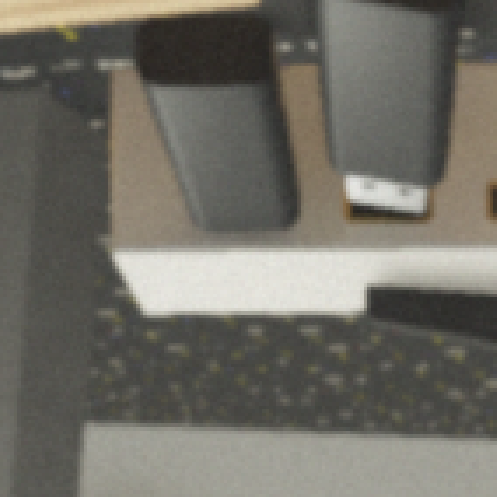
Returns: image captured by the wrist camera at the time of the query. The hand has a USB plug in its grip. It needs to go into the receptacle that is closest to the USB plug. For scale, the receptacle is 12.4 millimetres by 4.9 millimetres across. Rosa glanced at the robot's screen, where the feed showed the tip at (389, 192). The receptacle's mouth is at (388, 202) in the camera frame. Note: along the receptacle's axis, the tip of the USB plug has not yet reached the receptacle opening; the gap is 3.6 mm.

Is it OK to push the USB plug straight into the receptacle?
No. Turn the USB plug 10 degrees counterclockwise, as seen from its back end. Then slide it straight in.
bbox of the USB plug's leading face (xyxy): [348, 171, 430, 213]
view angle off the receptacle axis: 24 degrees
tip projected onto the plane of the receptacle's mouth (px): (389, 202)
